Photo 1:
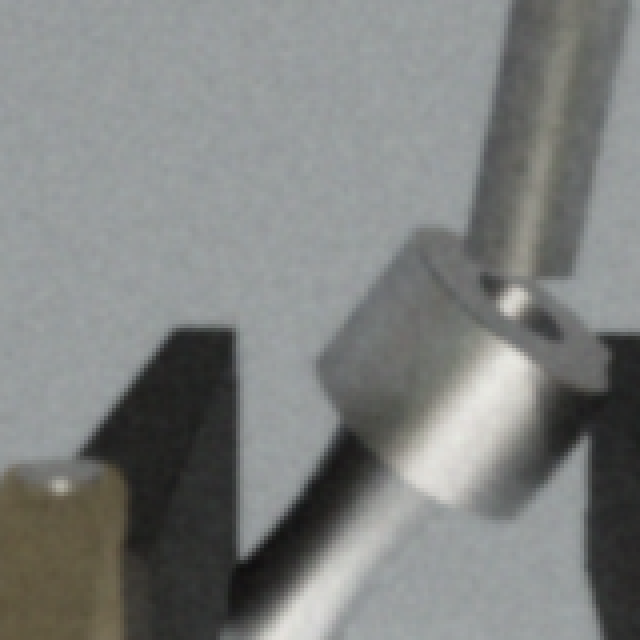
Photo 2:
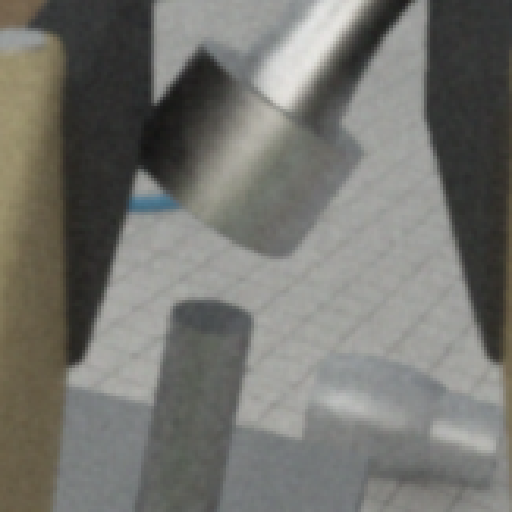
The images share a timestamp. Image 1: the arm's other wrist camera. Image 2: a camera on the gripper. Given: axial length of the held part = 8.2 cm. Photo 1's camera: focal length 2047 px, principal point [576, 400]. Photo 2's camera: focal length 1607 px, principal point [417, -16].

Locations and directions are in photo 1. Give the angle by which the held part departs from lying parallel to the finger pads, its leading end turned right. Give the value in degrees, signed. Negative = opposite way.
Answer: +35
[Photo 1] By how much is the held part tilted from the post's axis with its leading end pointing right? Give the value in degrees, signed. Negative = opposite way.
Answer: +26
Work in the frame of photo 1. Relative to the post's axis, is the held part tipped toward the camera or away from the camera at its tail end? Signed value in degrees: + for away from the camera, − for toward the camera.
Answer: +3
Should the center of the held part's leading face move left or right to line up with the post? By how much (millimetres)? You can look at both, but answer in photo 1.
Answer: 0.8 mm left
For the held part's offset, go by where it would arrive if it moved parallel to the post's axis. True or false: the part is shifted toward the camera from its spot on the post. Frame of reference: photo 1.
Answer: False
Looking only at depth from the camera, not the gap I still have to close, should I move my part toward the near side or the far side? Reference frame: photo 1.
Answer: Toward the near side.
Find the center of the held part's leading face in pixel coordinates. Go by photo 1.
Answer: [521, 307]
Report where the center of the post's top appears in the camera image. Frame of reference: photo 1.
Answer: [518, 263]
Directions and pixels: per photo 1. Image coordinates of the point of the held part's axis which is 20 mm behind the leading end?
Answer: [364, 507]
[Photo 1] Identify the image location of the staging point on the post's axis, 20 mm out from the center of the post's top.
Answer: [461, 542]
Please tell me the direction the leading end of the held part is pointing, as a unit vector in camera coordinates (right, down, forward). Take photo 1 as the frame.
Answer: [0.61, -0.75, -0.27]
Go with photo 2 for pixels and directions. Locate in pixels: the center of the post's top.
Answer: [212, 316]
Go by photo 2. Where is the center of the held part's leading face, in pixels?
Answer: [209, 199]
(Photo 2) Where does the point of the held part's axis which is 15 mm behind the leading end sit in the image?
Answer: [299, 76]
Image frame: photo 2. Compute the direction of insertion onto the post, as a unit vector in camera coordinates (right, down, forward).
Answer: [-0.20, 0.96, 0.20]
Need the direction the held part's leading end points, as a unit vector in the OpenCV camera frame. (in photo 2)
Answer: [-0.59, 0.81, 0.04]
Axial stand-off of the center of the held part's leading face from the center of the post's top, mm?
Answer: 6.0 mm
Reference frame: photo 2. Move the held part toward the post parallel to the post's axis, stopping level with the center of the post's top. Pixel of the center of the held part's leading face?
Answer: [198, 256]
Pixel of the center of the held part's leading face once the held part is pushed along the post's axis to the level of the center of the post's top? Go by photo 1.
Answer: [537, 228]
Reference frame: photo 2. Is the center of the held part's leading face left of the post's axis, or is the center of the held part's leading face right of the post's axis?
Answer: left
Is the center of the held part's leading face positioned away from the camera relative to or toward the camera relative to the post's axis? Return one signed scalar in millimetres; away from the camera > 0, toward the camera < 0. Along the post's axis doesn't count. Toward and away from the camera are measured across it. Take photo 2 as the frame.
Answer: +13.4
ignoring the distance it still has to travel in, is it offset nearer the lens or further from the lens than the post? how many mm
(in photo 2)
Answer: further from the lens, 13.4 mm
